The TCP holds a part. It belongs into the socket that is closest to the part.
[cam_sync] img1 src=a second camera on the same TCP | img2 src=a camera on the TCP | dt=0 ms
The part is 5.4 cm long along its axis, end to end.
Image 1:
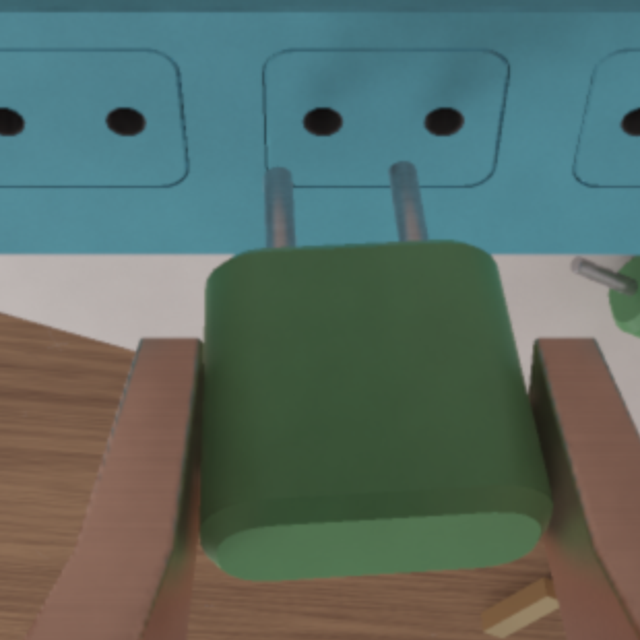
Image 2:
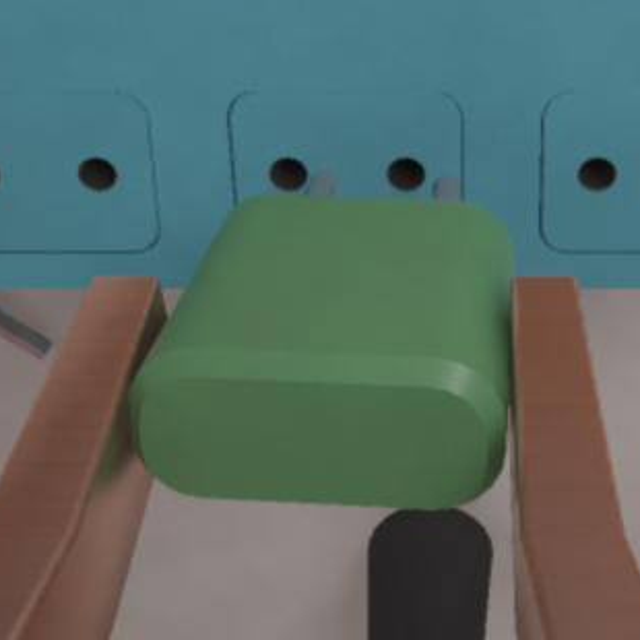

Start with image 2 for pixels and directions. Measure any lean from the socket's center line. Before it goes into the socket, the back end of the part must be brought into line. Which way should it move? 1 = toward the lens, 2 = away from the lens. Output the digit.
2
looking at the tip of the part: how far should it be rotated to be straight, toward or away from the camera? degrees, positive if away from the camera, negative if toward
-3°
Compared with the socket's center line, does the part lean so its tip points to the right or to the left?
right
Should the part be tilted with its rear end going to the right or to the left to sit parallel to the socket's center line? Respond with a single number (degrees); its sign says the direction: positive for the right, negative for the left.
4
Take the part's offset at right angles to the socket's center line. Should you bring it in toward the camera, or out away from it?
Out away from it
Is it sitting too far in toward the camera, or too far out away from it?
Too far in toward the camera
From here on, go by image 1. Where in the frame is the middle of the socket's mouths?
[383, 122]
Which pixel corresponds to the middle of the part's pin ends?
[339, 170]
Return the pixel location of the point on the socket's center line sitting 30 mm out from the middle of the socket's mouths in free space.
[396, 280]
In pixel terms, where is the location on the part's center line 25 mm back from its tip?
[355, 318]
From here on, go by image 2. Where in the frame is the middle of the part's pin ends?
[386, 184]
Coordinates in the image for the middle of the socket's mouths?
[347, 174]
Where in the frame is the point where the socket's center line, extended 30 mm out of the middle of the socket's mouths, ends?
[320, 297]
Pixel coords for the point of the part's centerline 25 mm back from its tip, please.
[358, 279]
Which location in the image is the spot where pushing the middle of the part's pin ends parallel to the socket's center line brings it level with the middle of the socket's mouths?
[389, 158]
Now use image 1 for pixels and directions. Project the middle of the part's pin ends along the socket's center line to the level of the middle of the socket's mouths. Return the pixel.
[338, 135]
